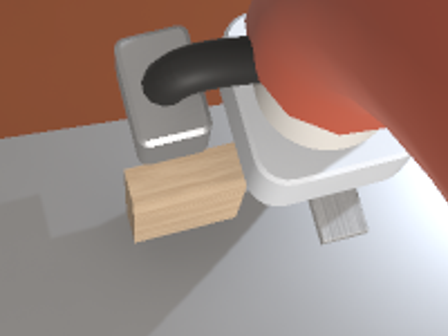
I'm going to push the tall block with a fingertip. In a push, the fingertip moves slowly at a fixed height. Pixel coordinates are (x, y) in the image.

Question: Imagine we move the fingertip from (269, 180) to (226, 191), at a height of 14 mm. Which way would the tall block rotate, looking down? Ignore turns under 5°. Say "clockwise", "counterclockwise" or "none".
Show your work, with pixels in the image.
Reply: In the image, it goes mostly left.
The center of mass is at (183, 195). Projected to the push's height, it's at (182, 206).
The push's line passes through the center of mass.
Pushing left, through the center of mass, slides it with almost no turn.
Answer: none
